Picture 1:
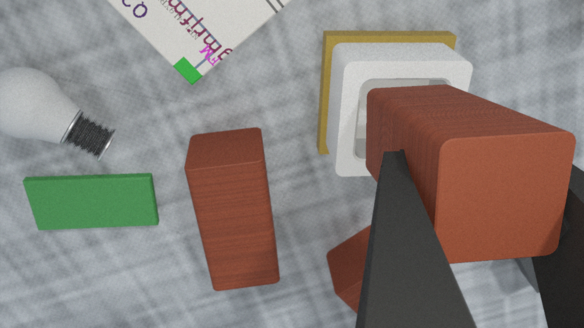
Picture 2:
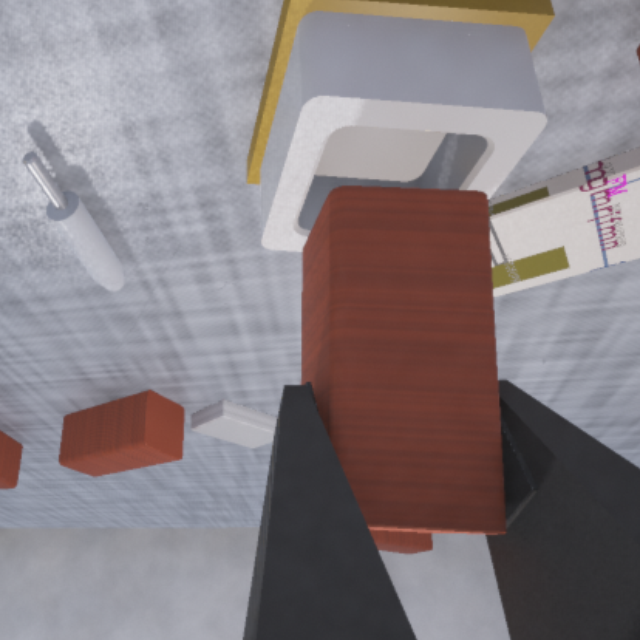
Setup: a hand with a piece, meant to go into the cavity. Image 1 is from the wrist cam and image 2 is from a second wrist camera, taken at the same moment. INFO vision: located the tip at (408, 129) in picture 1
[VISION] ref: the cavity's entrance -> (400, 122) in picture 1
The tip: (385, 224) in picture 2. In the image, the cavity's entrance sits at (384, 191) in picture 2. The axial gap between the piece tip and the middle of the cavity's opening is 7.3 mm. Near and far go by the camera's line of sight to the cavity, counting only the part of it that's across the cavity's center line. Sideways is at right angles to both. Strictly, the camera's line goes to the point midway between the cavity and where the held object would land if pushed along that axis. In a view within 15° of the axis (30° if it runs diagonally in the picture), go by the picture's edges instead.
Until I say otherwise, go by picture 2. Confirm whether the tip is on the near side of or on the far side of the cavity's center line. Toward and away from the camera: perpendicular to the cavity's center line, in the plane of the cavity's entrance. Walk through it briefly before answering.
Picture 2: tip at (385, 224), cavity at (384, 191)
Picture 1: tip at (408, 129), cavity at (400, 122)
Let g be the gap along the axis, d the offset away from picture 2's camera, and s the offset to the right in picture 2
s ≈ -0.4 mm
In picture 2 it looks 6.1 mm out along the axis: 0.77 g + 0.64 d = 6.1
In picture 1 it looks 3.1 mm out along the axis: 0.52 g - 0.83 d - 0.21 s = 3.1
Solving: g = 7.2 mm, d = 0.9 mm
Answer: Far side
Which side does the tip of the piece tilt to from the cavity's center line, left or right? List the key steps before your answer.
Tip at (385, 224)
50 mm back along its center line: (391, 487)
If it were straight, that would be at (412, 477)
The difference has a component of 23.1 px left
At about 6.36 px/mm, that's 23.1 / 6.36 = 3.6 mm
Its tail end leans asin(3.6 / 50) = 4° that way, so its tip points right
Answer: Right
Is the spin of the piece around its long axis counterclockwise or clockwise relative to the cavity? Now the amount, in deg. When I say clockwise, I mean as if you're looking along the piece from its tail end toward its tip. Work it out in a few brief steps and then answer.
Across its tip, its midline runs from (314, 222) to (457, 227)
Matched to the cavity, that would run from (315, 220) to (456, 229)
So it's rolled about 3° counterclockwise
Answer: 3 deg counterclockwise
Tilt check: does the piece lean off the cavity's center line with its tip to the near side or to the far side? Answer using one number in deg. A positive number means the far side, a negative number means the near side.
-11
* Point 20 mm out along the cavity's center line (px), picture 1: (421, 150)
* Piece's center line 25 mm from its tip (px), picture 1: (439, 152)
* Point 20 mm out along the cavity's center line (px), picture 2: (393, 278)
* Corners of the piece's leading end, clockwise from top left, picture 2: (332, 183), (494, 189), (428, 258), (299, 252)
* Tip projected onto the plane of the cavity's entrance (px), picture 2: (382, 194)
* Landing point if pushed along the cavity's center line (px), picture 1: (401, 119)
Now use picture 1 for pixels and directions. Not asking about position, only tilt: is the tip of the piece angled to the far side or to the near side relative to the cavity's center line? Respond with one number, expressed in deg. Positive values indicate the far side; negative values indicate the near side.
+9
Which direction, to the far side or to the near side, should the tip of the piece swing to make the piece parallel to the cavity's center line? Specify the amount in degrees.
9 deg to the near side
